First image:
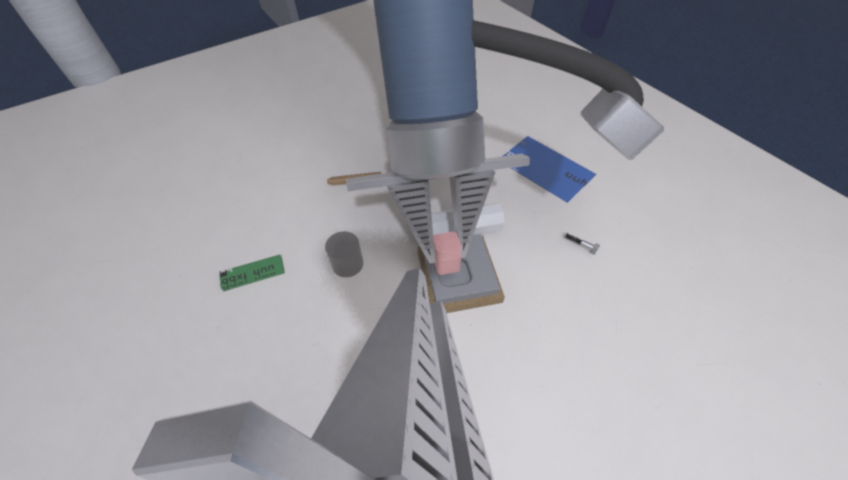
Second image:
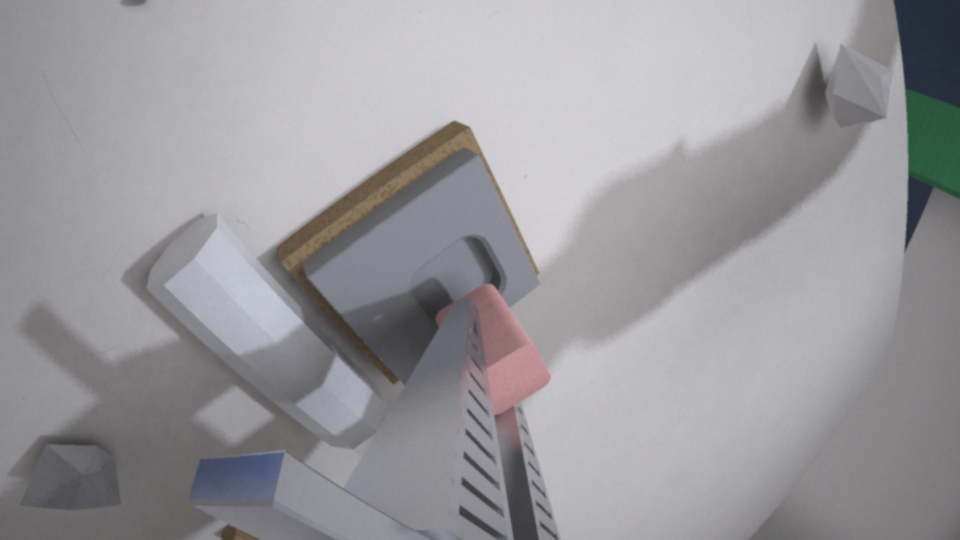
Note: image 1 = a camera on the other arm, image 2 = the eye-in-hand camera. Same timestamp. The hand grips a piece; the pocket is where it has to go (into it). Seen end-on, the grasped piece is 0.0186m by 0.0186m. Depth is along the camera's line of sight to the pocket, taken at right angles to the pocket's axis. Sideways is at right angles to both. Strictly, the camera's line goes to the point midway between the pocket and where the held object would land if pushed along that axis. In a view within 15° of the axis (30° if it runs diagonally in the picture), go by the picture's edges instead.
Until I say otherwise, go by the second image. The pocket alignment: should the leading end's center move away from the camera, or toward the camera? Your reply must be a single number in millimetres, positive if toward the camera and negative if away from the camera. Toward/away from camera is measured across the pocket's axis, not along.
5.5

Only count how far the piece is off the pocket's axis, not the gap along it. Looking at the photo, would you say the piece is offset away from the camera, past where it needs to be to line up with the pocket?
Yes

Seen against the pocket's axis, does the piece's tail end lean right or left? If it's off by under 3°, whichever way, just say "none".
Left

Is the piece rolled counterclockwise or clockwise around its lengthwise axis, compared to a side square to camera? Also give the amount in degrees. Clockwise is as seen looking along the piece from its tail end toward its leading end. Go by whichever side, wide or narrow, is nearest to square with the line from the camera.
2° counterclockwise
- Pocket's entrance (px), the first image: (454, 270)
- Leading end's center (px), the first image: (446, 264)
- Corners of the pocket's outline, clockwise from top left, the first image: (435, 260), (465, 255), (473, 281), (442, 287)
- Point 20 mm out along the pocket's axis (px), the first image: (455, 257)
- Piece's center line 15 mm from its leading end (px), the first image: (446, 251)
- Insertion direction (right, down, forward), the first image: [0.00, 0.58, 0.81]
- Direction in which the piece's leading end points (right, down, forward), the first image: [0.04, 0.69, 0.72]
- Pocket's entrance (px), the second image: (459, 286)
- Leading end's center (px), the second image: (474, 318)
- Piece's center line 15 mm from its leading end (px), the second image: (494, 353)
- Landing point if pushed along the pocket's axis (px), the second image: (461, 304)
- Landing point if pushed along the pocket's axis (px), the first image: (446, 269)
